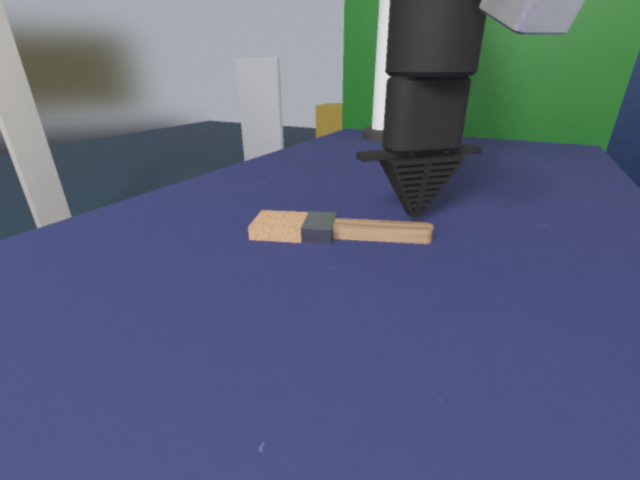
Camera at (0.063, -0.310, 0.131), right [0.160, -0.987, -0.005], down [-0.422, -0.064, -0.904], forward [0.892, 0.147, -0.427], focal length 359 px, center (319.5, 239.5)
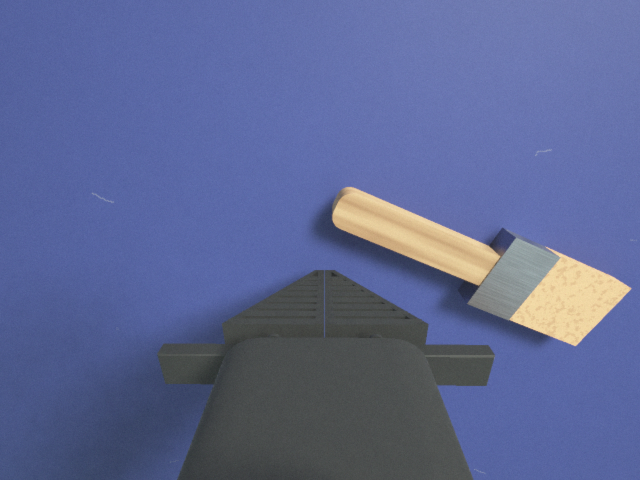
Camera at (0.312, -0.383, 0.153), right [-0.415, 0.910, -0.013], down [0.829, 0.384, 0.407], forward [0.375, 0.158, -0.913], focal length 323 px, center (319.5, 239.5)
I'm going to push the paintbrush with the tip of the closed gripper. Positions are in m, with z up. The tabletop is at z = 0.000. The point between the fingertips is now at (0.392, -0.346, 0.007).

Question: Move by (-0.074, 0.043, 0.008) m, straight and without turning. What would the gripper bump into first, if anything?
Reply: The paintbrush

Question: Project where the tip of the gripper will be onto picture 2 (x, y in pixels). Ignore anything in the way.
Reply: (485, 192)

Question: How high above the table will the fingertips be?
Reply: 0.015 m

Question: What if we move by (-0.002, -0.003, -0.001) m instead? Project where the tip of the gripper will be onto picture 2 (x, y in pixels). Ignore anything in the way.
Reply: (320, 273)

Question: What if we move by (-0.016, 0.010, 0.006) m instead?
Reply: (356, 267)

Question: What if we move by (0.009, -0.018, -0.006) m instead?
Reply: (287, 275)

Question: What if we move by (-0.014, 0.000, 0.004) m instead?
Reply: (336, 262)

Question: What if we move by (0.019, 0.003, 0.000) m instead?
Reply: (314, 308)
